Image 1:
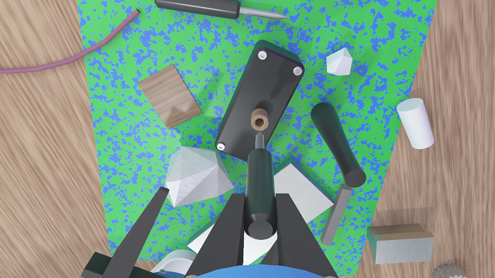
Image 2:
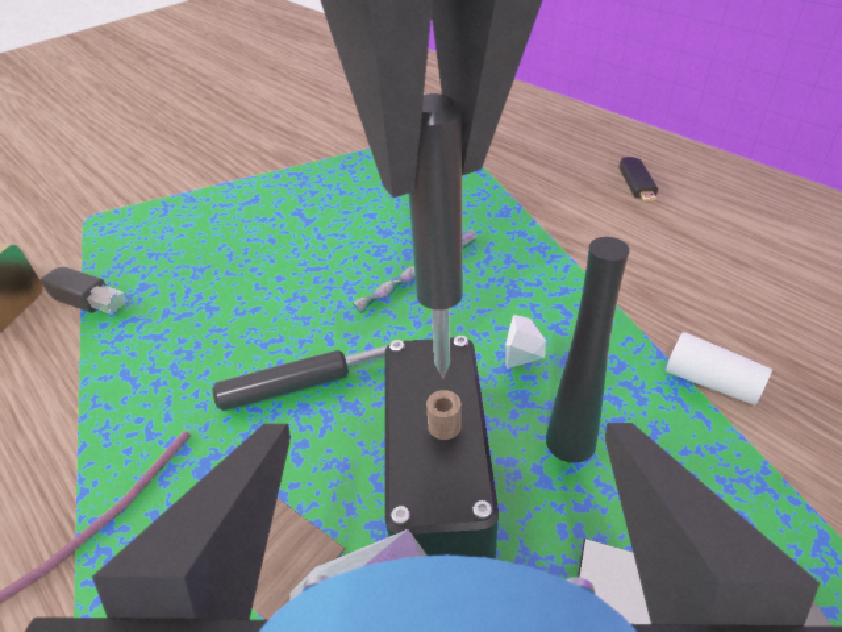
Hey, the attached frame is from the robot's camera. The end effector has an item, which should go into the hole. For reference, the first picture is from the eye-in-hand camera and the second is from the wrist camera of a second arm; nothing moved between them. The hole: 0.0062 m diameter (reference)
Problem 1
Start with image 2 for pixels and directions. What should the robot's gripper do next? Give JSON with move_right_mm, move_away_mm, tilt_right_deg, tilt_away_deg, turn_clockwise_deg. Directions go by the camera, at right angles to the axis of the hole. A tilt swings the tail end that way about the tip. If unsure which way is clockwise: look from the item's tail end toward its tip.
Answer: {"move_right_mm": -0.2, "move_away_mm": 0.4, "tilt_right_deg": 0, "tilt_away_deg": 0, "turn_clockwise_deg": 0}
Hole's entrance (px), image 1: (259, 122)
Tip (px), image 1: (259, 131)
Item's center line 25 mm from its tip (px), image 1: (259, 148)
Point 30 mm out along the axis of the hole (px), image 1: (259, 141)
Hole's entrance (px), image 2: (443, 403)
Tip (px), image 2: (443, 377)
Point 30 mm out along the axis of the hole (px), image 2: (441, 344)
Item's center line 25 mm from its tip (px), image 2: (440, 324)
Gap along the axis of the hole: 14.4 mm
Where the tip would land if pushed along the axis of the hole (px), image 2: (444, 404)
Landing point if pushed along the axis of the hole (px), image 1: (259, 123)
